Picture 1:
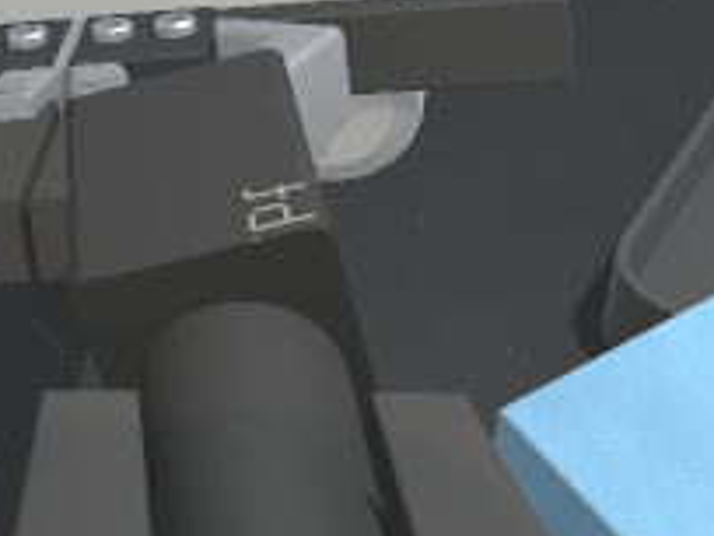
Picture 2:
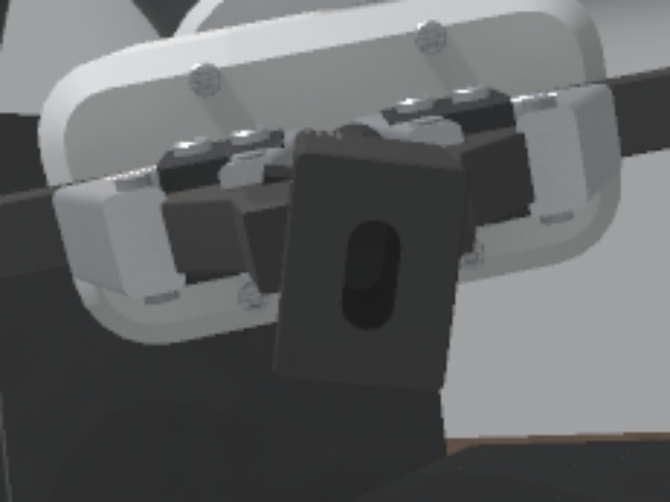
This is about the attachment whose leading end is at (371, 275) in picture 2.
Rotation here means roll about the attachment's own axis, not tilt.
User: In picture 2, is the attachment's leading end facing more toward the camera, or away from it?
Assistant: toward

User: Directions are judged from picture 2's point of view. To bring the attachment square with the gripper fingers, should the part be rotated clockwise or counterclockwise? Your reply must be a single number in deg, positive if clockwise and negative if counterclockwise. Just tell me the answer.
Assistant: -18

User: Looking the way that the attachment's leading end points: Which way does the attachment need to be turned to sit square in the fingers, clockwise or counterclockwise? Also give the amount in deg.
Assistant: clockwise, 18 deg

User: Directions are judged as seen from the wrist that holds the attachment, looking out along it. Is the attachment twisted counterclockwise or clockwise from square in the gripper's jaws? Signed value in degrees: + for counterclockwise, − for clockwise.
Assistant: 18
